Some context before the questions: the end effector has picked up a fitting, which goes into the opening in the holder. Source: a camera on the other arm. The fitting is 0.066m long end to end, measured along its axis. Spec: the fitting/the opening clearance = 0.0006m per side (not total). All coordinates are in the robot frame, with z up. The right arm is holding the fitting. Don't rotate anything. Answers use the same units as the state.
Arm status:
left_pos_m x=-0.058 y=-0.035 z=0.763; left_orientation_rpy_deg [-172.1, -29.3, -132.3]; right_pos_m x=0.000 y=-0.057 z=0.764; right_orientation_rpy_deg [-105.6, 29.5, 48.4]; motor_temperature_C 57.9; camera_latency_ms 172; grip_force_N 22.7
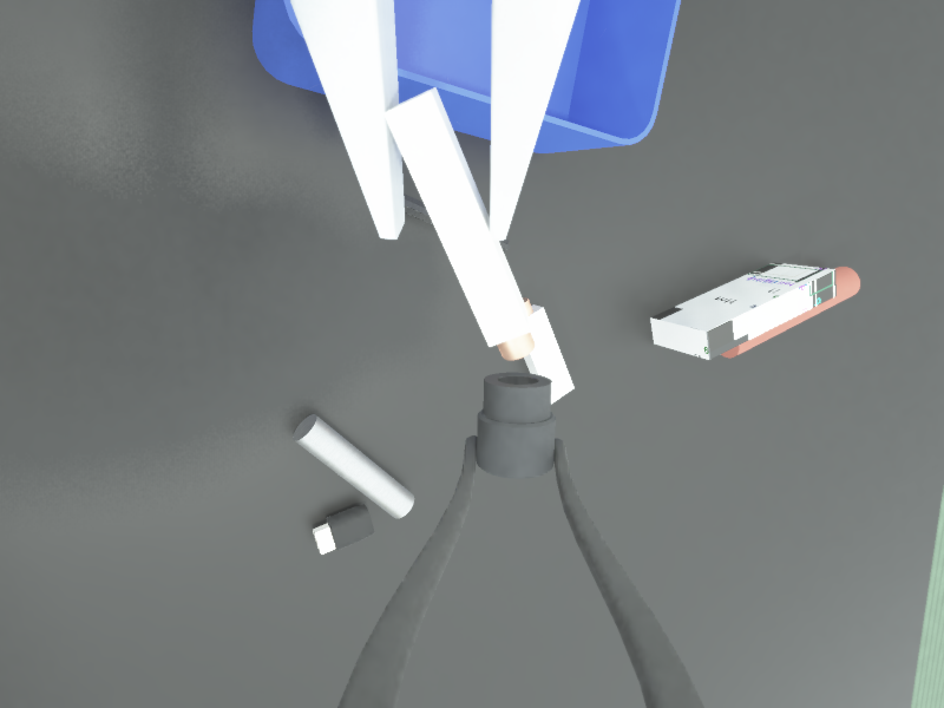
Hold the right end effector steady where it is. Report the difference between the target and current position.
x=0.000 y=0.000 z=0.000
